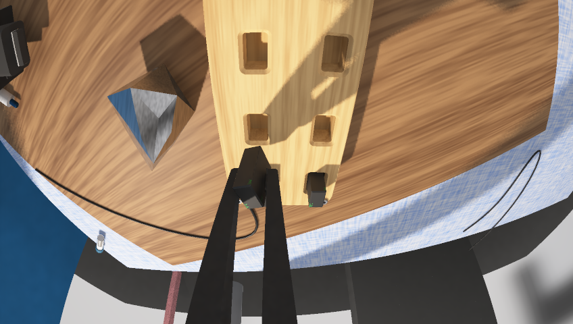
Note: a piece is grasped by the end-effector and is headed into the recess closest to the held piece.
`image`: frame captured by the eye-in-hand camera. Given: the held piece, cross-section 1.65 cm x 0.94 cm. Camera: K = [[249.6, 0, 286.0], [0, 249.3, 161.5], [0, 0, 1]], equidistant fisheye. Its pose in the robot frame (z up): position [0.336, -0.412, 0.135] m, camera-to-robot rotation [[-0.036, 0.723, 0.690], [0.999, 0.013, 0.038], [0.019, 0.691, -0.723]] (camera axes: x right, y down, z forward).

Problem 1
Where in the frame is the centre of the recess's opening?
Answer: (257, 129)

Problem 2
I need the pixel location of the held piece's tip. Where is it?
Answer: (258, 157)

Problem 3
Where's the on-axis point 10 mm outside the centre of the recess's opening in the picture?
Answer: (256, 141)

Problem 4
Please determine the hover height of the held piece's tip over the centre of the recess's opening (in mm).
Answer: 11.1 mm

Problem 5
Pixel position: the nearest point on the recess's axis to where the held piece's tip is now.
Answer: (256, 142)

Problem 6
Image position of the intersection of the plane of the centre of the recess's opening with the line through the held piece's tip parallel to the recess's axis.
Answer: (259, 144)

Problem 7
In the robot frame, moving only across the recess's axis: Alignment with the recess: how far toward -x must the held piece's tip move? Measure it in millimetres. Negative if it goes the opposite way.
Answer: 10.5

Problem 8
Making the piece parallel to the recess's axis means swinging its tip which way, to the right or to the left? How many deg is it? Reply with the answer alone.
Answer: left, 6°

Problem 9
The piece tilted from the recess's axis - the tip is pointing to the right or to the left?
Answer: right

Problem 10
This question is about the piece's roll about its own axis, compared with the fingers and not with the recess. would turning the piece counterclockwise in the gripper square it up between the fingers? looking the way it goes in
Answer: no

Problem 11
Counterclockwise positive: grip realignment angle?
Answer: -20°

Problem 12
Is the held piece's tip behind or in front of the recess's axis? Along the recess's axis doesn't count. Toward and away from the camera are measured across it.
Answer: behind

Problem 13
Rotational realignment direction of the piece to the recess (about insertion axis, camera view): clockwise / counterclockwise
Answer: clockwise

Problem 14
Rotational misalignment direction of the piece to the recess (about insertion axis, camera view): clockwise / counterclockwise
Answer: counterclockwise

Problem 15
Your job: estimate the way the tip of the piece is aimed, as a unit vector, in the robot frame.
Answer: [0.00, 0.11, -0.99]

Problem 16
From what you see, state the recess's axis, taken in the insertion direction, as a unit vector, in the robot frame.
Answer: [0.00, 0.00, -1.00]

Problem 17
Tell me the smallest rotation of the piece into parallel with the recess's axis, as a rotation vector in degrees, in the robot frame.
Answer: [-6, 0, 0]

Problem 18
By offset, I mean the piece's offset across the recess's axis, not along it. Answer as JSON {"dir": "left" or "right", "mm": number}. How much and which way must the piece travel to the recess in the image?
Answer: {"dir": "left", "mm": 2.1}

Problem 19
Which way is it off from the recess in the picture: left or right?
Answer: Right
